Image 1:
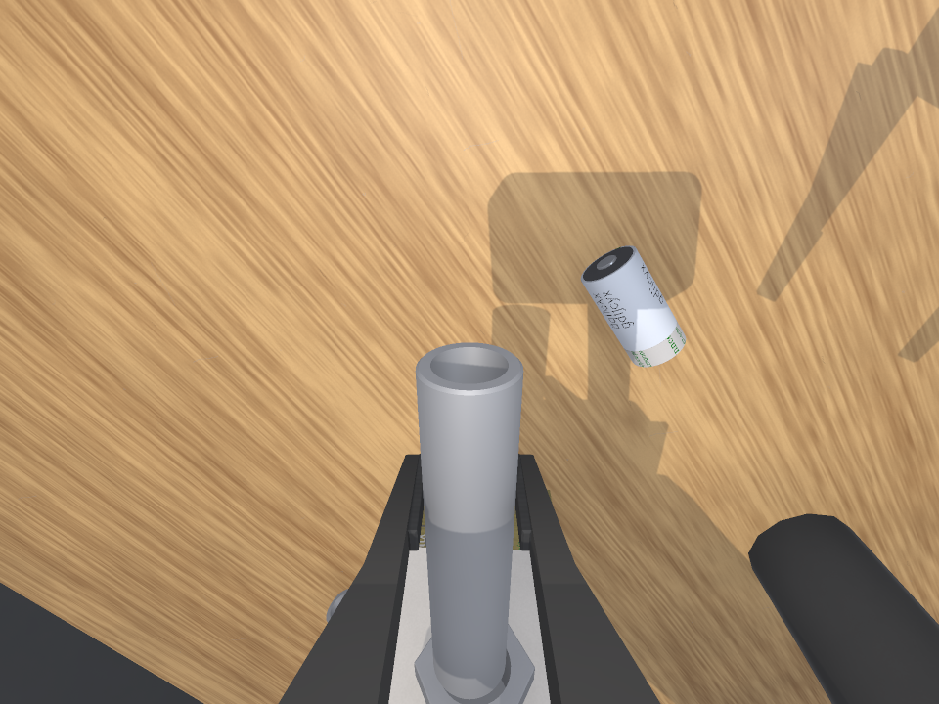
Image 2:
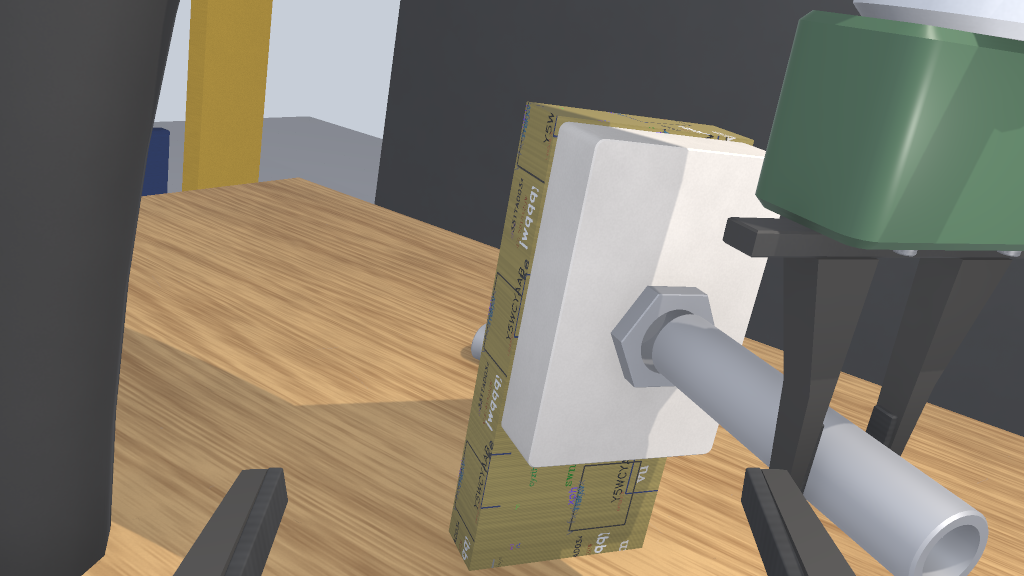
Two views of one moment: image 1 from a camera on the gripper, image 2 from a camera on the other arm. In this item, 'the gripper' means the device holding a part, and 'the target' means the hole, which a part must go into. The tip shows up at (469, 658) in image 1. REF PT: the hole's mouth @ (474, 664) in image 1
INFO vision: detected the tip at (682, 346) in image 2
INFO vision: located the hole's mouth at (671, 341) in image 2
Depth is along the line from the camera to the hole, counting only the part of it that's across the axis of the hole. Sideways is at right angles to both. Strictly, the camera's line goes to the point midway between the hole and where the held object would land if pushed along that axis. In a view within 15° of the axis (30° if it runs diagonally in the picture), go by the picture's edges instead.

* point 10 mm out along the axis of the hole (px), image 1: (474, 646)
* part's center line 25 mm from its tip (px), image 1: (469, 609)
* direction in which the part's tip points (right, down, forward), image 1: [0.00, 0.90, 0.44]
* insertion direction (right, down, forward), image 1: [0.00, 0.90, 0.44]
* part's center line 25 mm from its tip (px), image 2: (726, 380)
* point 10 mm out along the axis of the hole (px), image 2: (688, 354)
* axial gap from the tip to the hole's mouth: 4 mm
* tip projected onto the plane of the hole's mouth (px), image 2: (675, 341)
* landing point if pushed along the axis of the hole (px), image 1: (469, 665)

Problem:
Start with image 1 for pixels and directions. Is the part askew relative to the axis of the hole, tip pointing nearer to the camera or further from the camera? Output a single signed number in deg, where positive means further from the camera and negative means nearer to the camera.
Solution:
0

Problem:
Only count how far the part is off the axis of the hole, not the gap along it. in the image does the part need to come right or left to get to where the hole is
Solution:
right
